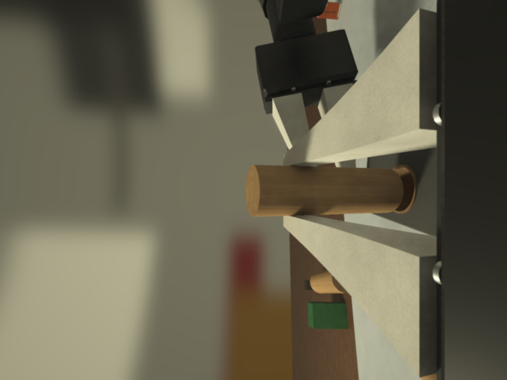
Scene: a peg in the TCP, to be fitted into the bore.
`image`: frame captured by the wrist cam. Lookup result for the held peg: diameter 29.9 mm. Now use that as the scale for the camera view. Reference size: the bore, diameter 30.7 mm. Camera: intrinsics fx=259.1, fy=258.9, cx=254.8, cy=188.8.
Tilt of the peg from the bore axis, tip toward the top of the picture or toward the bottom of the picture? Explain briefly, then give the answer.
Tip at (385, 190)
50 mm back along its center line: (319, 190)
If it were straight, that would be at (312, 187)
The difference has a component of 2.5 px toward the bottom of the picture
At about 1.55 px/mm, that's 2.5 / 1.55 = 1.6 mm
Its rear end leans asin(1.6 / 50) = 2° that way, so its tip points toward the top of the picture
So: Up

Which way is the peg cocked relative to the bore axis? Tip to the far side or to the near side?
Far side
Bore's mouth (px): (399, 189)
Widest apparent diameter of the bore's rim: 45 px
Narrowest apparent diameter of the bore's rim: 27 px
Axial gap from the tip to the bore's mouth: 10.6 mm
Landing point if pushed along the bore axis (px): (400, 191)
